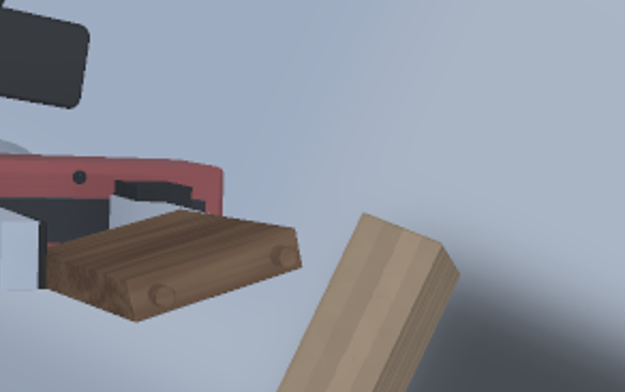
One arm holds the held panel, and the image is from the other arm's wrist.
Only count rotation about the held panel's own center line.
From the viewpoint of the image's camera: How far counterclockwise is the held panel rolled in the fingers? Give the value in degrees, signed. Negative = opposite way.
15
